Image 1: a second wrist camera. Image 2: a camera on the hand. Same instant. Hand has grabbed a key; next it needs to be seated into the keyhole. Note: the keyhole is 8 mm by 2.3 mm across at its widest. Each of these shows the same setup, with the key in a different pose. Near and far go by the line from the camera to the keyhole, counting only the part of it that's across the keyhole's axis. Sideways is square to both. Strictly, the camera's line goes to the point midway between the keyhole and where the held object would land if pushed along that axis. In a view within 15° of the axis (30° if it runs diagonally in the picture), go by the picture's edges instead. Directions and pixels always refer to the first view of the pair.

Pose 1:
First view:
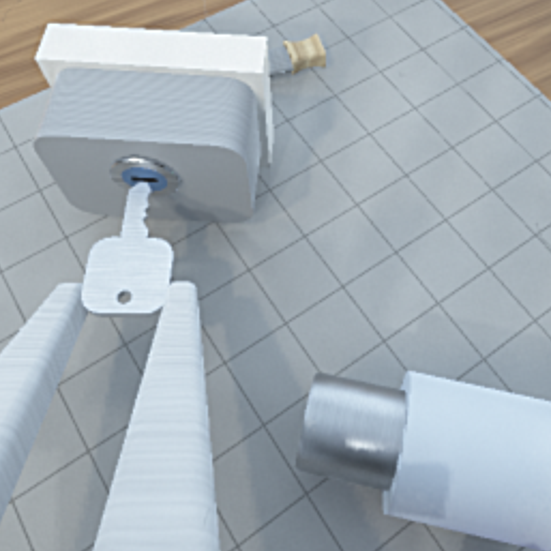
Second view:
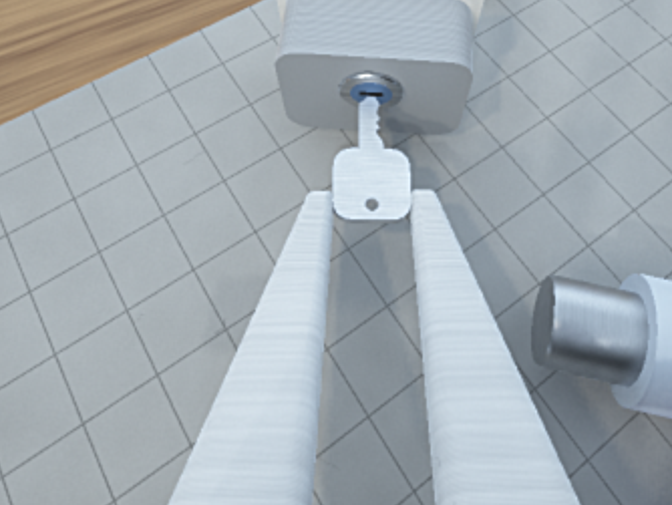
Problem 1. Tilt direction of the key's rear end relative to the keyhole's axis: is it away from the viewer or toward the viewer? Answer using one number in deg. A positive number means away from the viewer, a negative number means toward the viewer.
-3
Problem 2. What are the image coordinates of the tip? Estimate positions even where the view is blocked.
(143, 184)
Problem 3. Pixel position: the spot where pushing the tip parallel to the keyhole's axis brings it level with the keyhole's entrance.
(144, 179)
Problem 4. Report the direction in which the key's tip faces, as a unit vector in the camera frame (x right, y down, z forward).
[-0.02, -0.85, 0.52]

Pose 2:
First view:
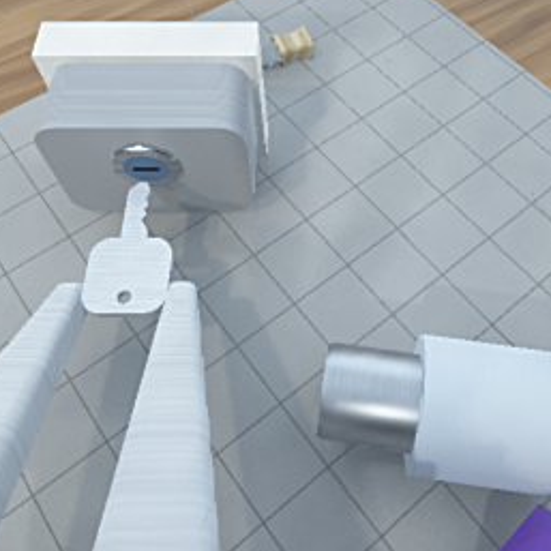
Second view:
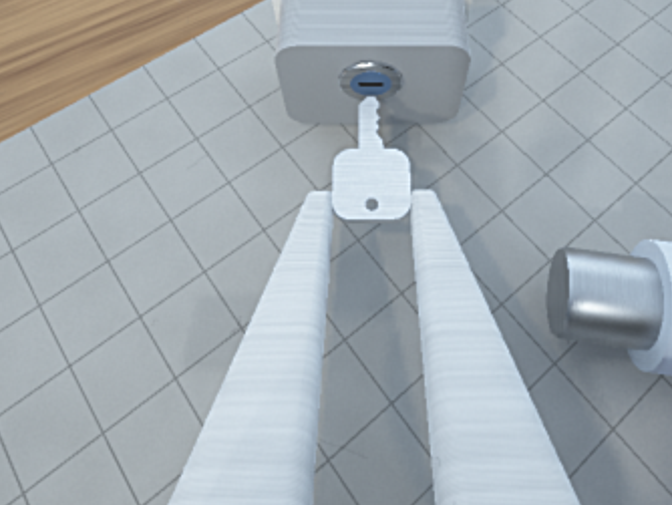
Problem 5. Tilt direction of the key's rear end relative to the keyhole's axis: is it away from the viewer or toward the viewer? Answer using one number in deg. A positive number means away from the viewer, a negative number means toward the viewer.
0
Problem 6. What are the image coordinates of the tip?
(143, 184)
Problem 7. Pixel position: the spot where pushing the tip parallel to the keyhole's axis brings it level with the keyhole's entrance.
(146, 168)
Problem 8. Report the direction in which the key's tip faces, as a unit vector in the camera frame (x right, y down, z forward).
[-0.02, -0.85, 0.52]

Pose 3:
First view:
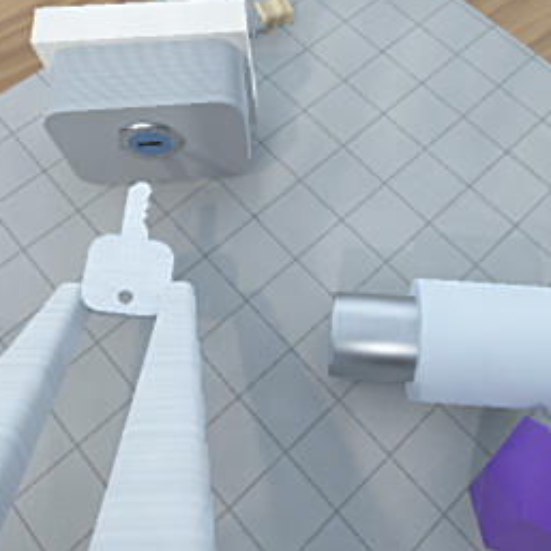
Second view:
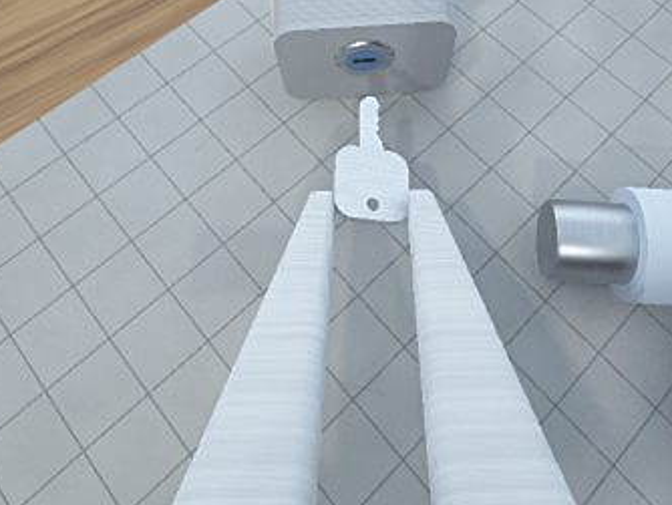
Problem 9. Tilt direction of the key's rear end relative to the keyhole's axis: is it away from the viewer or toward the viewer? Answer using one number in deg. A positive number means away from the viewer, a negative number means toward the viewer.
-3
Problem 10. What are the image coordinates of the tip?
(143, 184)
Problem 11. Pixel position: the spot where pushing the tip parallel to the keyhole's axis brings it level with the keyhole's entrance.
(145, 130)
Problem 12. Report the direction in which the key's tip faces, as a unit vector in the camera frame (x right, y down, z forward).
[-0.02, -0.85, 0.52]

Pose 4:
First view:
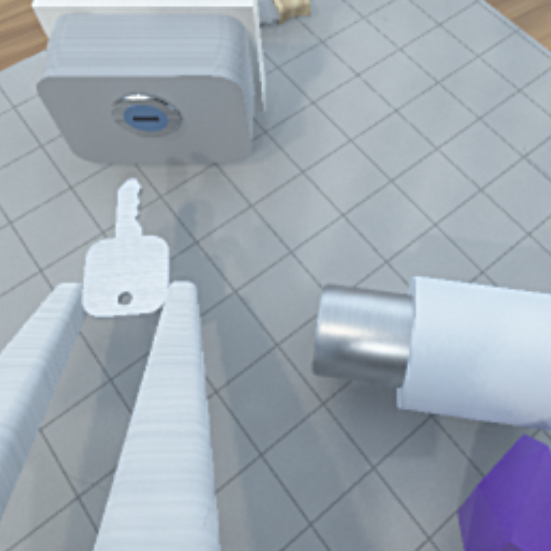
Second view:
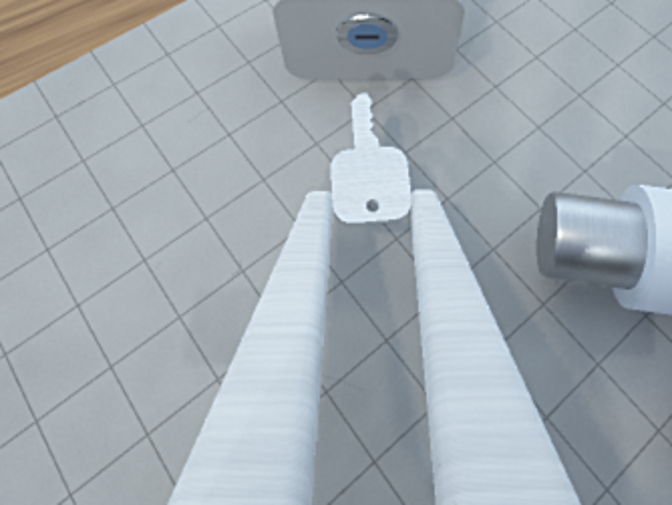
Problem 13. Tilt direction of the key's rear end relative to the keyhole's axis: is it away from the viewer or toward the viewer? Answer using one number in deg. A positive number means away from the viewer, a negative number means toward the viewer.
1
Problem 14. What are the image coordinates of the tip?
(133, 181)
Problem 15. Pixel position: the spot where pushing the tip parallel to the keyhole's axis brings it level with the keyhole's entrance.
(142, 121)
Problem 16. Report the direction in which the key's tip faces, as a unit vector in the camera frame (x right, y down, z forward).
[-0.10, -0.89, 0.45]

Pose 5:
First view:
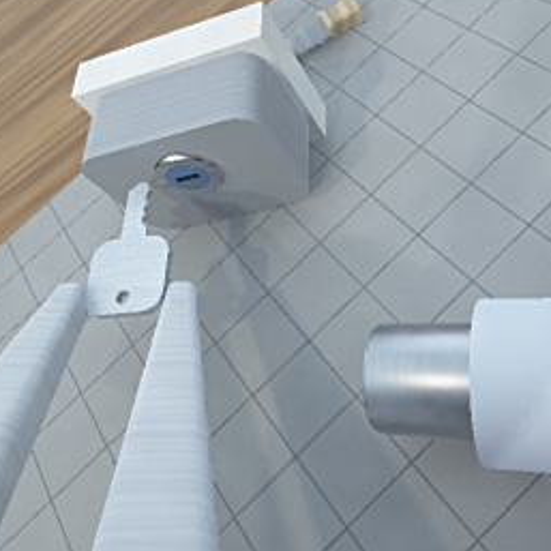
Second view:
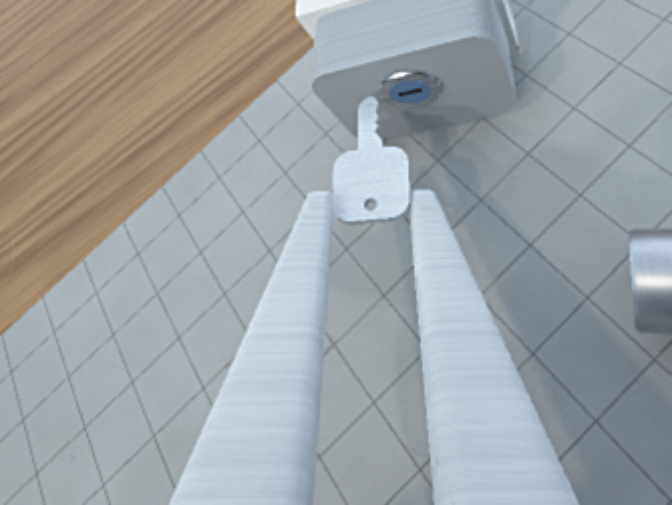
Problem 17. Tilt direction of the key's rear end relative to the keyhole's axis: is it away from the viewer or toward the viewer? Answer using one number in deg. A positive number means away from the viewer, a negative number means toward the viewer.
0
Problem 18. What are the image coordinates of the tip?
(143, 184)
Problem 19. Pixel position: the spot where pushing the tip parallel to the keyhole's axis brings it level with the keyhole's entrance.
(145, 176)
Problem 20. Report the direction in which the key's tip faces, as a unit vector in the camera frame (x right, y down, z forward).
[-0.02, -0.85, 0.52]
